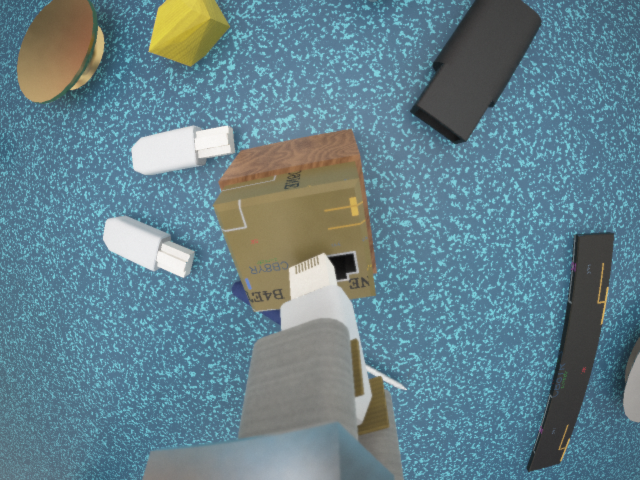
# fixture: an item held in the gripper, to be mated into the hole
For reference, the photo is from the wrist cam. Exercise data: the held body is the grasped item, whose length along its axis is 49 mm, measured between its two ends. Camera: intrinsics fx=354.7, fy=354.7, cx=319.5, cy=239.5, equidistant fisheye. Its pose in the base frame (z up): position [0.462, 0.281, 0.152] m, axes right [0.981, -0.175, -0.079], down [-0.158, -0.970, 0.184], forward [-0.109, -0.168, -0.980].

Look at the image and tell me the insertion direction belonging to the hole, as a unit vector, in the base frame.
[0.00, 0.36, -0.93]

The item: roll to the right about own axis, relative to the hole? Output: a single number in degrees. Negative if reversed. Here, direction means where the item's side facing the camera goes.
-16

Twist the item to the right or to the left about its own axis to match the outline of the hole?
Right

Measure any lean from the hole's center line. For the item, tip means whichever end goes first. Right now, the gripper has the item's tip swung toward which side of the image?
Left

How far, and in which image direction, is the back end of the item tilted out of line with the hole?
7° to the right

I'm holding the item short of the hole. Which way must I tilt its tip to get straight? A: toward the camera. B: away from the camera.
B

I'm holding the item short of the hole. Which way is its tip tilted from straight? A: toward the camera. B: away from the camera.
A

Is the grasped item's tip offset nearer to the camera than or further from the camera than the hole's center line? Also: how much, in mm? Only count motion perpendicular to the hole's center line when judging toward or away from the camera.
Nearer, 1.8 mm

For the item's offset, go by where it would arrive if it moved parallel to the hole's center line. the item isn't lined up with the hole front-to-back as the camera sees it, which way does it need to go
back, away from the camera

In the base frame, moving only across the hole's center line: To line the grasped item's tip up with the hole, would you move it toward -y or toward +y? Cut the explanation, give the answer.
-y

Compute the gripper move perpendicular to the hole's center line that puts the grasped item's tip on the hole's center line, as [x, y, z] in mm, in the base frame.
[6.8, -2.9, -1.1]

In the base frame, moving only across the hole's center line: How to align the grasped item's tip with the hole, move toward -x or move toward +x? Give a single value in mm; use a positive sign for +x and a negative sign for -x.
+6.8

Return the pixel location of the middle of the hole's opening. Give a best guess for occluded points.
(335, 265)

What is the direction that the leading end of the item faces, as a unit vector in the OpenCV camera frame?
[-0.11, -0.64, 0.76]

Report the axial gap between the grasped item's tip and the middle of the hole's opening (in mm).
3.3 mm

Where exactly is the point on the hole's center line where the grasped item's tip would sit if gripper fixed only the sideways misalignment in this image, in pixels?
(336, 271)

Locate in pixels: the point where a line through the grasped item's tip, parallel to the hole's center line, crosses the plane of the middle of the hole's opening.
(311, 260)

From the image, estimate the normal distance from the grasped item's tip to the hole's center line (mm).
7.5 mm
